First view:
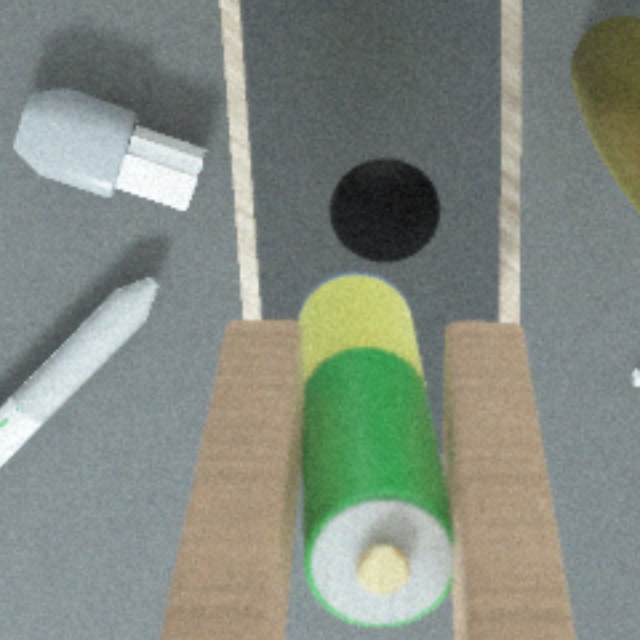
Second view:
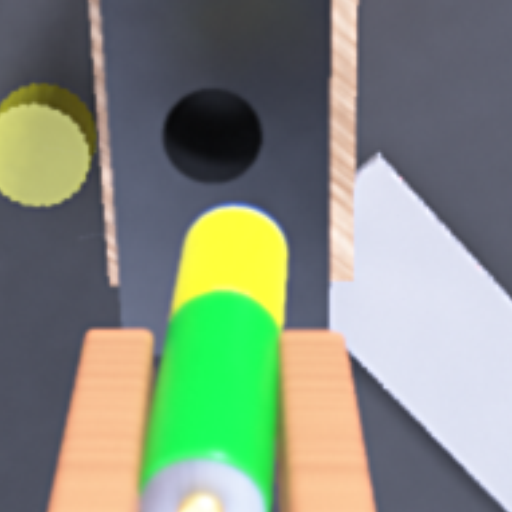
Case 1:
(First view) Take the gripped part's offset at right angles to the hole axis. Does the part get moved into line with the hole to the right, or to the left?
right
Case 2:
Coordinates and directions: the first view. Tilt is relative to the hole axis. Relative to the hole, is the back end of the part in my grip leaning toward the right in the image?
Yes
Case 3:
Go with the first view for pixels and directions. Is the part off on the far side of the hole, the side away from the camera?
No
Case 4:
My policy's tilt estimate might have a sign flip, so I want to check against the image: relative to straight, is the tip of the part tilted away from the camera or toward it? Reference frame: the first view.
The tip is tilted away from the camera.
